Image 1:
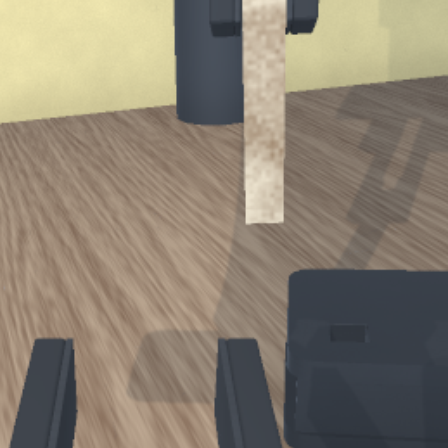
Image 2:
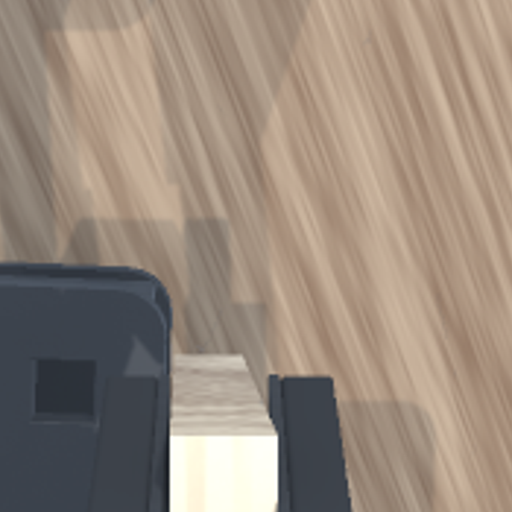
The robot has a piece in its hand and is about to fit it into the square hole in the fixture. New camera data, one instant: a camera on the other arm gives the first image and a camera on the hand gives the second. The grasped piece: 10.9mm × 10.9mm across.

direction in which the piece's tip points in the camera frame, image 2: [-0.03, -0.15, 0.99]
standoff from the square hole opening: 44.4 mm
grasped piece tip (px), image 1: (264, 215)

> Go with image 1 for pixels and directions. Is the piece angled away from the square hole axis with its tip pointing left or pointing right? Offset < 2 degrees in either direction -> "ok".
ok
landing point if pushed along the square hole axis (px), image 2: (210, 339)
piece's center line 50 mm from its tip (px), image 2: (216, 439)
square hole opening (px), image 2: (62, 391)

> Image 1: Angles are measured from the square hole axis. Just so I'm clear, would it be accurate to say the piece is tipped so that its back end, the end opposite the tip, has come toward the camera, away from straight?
Yes

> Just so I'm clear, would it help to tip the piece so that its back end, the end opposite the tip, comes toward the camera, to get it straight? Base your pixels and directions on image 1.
No

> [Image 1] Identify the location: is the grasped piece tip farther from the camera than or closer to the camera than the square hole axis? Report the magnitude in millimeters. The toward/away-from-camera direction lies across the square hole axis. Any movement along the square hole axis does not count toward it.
closer, 12.8 mm
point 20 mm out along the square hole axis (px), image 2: (49, 416)
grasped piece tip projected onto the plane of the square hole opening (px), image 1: (260, 346)
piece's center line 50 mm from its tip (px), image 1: (263, 38)
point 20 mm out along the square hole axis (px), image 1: (353, 277)
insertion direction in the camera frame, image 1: [0.05, 0.87, 0.50]
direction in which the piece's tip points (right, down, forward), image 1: [0.09, 0.82, 0.57]

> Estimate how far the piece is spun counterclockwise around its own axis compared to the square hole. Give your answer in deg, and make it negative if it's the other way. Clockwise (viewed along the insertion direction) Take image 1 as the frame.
+2
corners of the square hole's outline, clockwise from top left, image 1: (329, 323), (366, 324), (369, 341), (330, 340)
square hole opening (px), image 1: (348, 332)
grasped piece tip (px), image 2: (208, 388)
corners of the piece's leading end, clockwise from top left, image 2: (174, 355), (242, 355), (242, 421), (175, 422)
